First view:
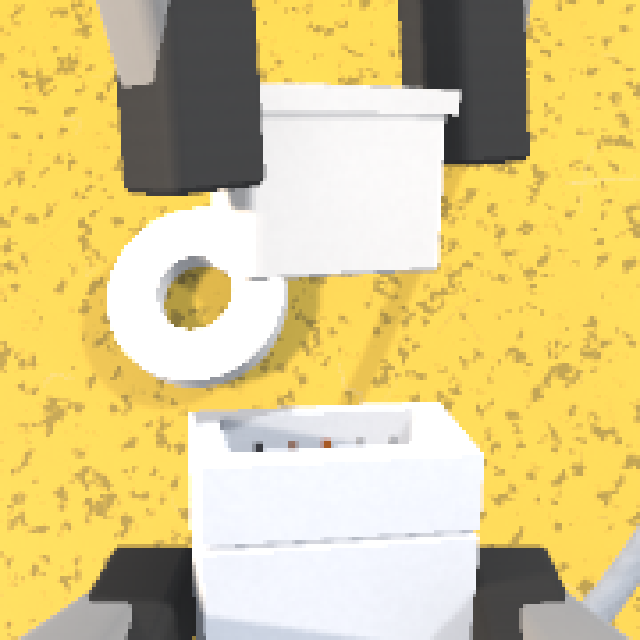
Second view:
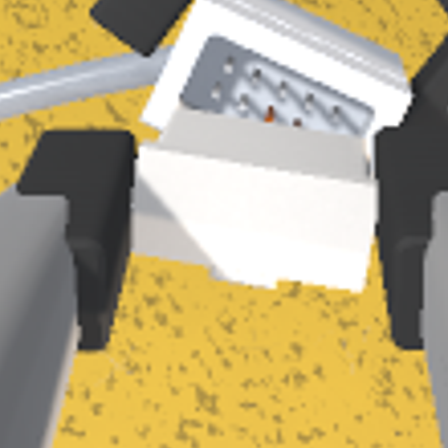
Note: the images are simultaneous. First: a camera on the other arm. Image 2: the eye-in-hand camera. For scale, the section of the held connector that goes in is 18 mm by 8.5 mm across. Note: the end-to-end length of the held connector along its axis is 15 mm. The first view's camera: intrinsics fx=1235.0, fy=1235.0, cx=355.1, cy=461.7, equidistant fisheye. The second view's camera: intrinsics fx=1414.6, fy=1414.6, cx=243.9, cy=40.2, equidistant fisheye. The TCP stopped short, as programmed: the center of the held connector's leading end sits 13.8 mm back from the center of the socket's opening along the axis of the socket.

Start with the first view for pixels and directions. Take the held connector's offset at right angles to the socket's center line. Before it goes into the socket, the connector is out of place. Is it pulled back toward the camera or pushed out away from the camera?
Pushed out

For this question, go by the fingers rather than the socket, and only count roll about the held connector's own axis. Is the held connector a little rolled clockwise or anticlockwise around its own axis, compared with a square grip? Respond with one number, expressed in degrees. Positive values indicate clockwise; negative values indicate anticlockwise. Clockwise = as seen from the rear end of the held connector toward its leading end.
9.5

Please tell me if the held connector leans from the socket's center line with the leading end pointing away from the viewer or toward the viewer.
toward

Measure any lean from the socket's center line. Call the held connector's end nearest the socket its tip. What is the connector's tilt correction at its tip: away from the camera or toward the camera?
The tip needs 1.7° away from the camera.

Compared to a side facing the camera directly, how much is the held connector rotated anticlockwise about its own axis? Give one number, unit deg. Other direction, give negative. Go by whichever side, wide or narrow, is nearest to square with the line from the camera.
26.8

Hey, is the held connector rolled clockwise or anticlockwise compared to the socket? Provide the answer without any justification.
anticlockwise

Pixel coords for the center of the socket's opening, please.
(329, 429)

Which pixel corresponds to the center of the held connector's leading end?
(324, 267)

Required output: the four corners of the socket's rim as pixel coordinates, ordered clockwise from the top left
(217, 418), (421, 409), (447, 441), (228, 452)

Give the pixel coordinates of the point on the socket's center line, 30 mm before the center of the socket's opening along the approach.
(335, 77)

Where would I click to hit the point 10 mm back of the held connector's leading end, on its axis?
(328, 150)

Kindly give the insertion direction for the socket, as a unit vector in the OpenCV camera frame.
[-0.02, 0.94, 0.35]

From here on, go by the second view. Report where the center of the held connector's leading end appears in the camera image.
(264, 166)

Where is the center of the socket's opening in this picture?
(275, 110)

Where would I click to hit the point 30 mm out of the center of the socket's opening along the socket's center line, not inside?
(265, 197)

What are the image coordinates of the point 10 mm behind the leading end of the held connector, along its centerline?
(256, 200)

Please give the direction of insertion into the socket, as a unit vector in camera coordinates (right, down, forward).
[0.05, -0.18, 0.98]

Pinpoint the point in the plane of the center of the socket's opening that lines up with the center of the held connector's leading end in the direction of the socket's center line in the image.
(268, 130)

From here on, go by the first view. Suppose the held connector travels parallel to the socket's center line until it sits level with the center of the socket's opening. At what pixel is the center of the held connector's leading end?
(322, 422)
